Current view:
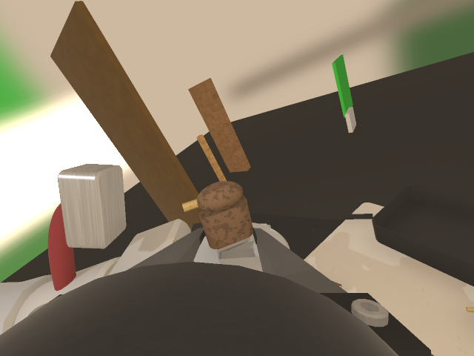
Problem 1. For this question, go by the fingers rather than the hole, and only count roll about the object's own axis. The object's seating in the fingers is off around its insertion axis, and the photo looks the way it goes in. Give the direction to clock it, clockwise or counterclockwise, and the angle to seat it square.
clockwise, 18°

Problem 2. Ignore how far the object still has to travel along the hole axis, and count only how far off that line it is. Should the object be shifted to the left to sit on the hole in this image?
No

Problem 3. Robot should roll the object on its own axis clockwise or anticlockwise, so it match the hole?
clockwise

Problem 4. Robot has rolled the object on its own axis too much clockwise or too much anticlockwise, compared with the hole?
anticlockwise

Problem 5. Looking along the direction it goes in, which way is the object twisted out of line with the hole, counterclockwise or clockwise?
It's twisted 18° counterclockwise out of line.

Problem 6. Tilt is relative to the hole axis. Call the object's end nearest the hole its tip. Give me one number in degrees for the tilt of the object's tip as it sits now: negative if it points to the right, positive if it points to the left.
-8°

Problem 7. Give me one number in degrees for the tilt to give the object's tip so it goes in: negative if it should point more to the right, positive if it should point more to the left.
+8°

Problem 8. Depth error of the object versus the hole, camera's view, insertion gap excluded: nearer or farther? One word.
farther

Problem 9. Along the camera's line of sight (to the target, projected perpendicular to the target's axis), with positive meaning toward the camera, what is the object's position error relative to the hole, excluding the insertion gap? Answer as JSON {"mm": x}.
{"mm": -4}
